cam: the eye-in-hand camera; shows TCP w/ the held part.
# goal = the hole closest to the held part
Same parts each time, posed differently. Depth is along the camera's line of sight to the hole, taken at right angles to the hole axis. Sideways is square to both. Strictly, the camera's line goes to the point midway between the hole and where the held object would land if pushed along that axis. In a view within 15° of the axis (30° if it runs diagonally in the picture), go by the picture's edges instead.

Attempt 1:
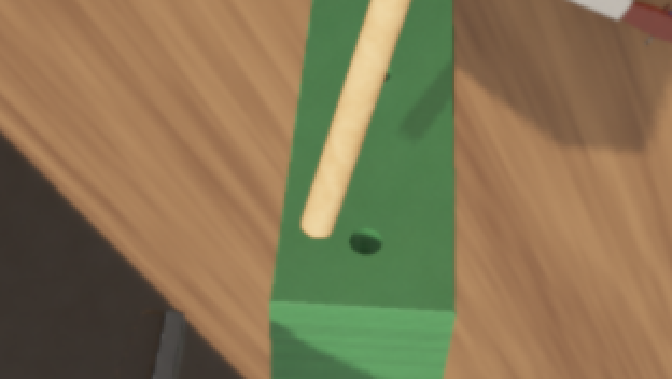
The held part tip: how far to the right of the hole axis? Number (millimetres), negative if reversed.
-7

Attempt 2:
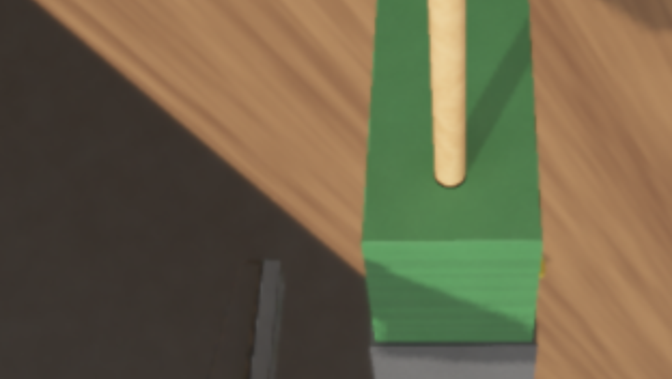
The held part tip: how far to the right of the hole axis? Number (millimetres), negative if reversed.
0

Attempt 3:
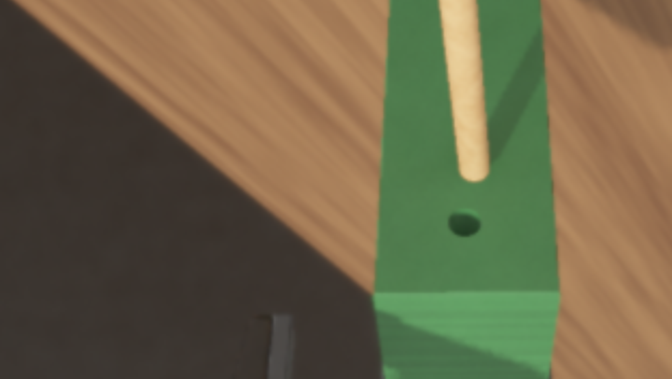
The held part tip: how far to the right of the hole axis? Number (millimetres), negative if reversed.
1

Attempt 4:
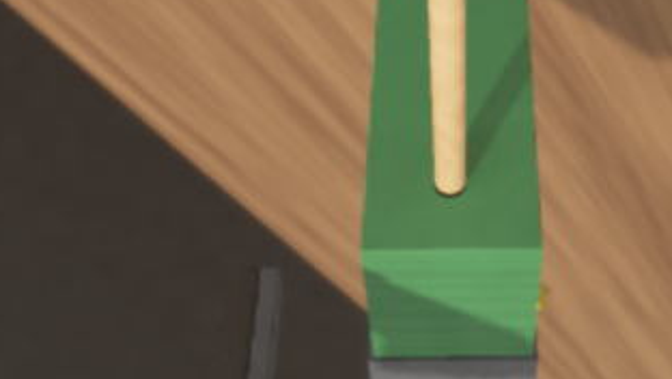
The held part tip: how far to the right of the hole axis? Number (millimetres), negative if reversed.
0

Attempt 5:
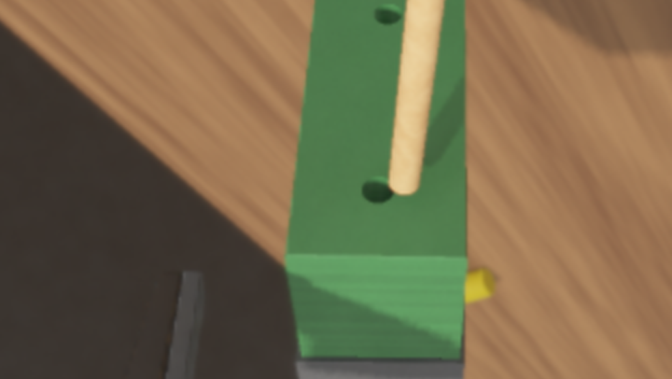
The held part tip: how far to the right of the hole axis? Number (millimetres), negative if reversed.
4

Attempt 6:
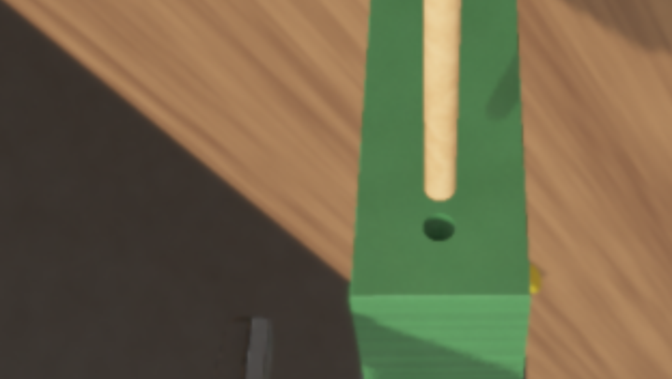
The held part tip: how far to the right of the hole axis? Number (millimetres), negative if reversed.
0

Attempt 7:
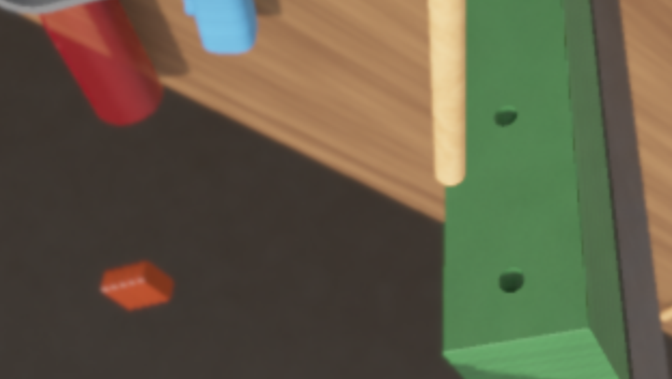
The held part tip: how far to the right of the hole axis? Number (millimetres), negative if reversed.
1
